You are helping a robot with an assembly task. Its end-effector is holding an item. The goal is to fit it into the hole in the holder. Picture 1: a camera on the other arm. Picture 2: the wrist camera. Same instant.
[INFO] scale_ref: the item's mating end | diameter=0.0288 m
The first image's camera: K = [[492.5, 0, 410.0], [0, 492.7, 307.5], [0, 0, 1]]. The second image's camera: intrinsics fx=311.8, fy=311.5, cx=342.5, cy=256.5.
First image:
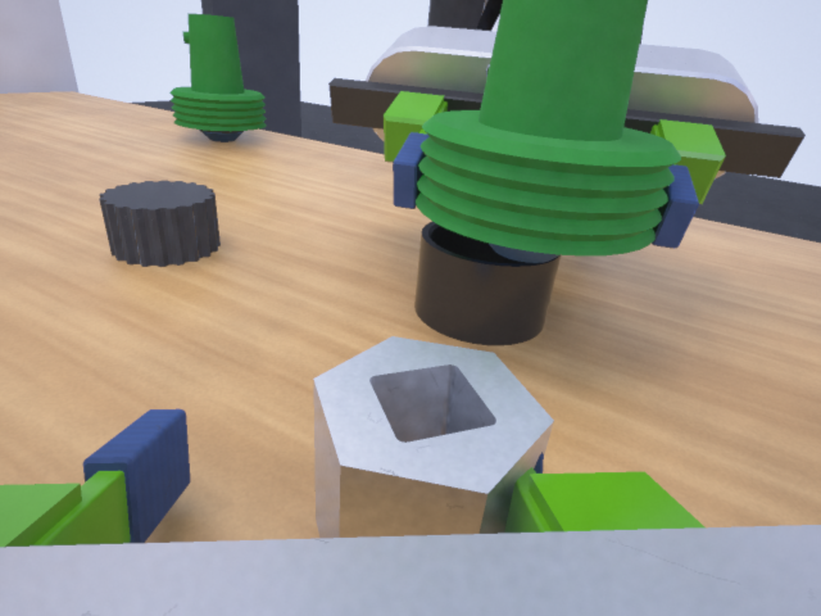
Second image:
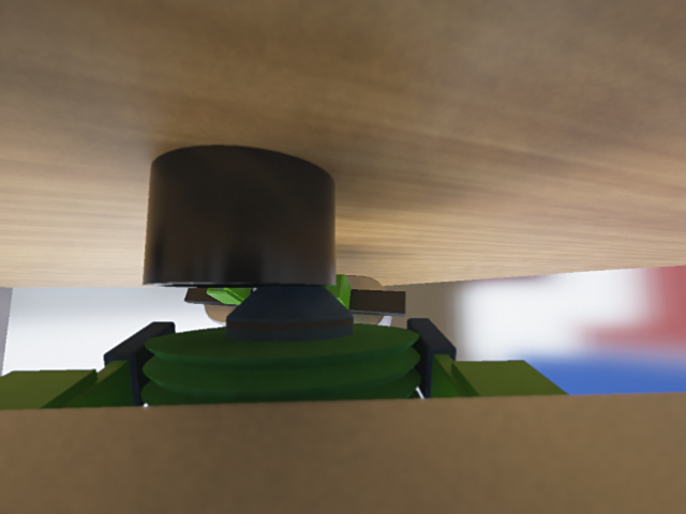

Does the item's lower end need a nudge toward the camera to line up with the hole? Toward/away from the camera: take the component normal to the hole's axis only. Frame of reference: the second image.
yes
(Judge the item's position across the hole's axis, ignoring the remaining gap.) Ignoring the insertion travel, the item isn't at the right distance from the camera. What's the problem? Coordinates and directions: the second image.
It's too far from the camera.
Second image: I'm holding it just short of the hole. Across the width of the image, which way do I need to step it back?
To the left.
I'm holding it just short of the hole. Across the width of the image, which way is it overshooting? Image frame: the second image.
To the right.
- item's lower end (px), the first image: (523, 250)
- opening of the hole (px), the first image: (490, 238)
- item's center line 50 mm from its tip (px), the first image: (567, 30)
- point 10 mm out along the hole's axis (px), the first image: (496, 202)
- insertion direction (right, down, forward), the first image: [-0.08, 0.88, 0.47]
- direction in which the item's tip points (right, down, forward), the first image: [-0.08, 0.88, 0.47]
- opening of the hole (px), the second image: (247, 286)
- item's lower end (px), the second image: (292, 287)
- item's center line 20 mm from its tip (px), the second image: (291, 375)
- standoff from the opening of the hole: 0.1 mm
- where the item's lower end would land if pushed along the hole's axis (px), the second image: (292, 286)
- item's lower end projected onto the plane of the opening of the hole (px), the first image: (523, 251)
